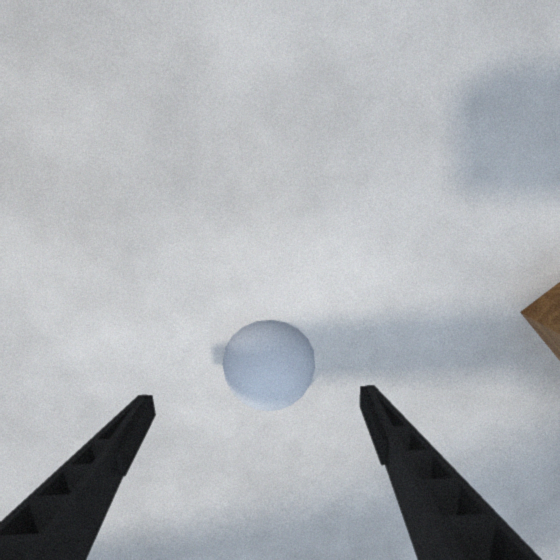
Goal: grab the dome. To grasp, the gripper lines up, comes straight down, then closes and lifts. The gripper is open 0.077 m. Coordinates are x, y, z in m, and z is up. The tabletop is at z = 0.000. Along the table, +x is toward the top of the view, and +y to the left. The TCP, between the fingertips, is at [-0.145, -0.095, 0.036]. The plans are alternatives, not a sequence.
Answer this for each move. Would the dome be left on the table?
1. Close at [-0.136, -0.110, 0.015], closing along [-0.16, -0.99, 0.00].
Yes.
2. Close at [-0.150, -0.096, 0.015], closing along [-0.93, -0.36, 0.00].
Yes.
